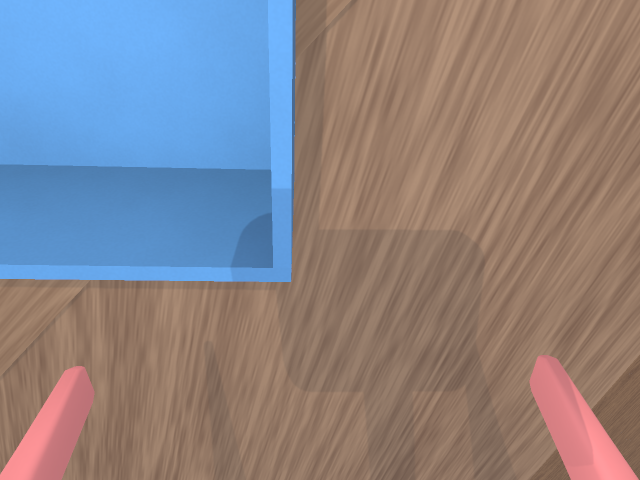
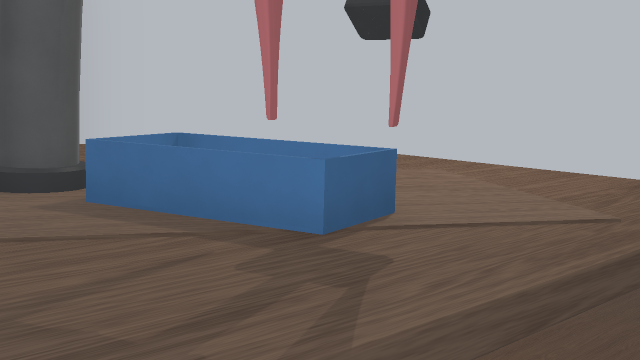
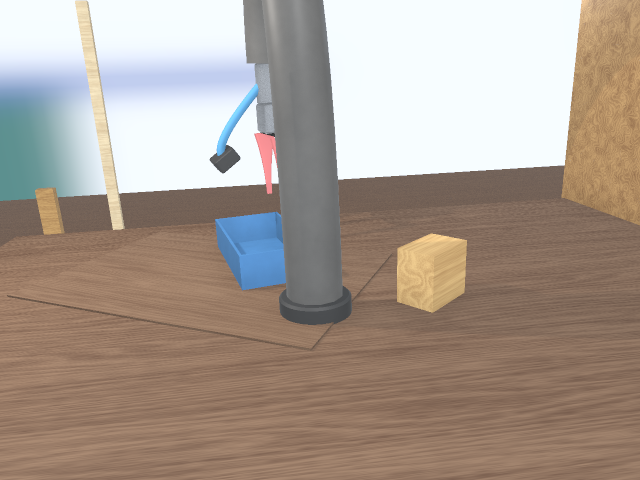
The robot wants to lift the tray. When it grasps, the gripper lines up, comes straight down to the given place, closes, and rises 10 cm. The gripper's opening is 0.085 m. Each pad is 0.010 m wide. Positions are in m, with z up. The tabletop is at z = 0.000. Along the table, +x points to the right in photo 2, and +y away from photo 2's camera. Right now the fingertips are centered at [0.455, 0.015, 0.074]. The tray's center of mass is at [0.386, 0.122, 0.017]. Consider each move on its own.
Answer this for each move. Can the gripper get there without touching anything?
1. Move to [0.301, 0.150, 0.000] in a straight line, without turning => No
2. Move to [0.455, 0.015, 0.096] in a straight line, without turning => Yes
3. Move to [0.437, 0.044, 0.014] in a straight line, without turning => No
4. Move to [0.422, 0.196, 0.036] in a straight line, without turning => No
